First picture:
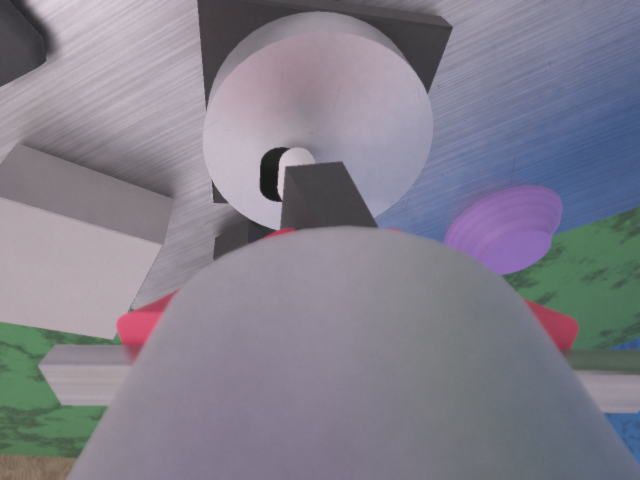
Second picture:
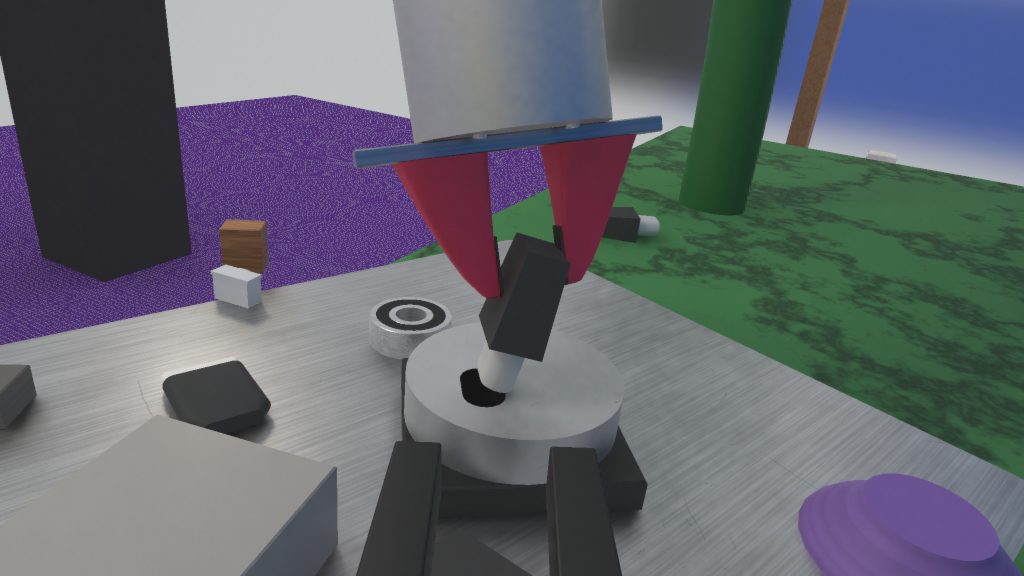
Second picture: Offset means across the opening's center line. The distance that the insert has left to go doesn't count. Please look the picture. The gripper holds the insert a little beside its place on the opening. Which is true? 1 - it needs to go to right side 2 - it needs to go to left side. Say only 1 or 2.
2
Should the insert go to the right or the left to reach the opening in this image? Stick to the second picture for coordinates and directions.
The left
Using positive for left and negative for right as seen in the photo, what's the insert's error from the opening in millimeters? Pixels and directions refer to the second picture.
-4.2 mm
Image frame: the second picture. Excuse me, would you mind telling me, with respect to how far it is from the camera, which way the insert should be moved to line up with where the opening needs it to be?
Nearer the camera
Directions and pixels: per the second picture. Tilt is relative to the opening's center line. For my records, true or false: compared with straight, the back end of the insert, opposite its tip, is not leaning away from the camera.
False
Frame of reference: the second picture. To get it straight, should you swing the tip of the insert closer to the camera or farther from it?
farther
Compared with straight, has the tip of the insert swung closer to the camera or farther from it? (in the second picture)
closer
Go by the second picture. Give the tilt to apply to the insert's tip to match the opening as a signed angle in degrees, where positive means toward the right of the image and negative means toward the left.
+13°
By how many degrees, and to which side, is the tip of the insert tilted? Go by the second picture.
13° to the left
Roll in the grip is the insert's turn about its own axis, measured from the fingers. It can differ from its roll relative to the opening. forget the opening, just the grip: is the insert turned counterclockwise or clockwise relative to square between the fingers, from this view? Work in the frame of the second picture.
clockwise
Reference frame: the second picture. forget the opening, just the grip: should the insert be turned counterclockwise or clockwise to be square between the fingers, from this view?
counterclockwise
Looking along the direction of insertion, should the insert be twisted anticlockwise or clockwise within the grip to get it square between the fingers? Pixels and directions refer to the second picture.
anticlockwise
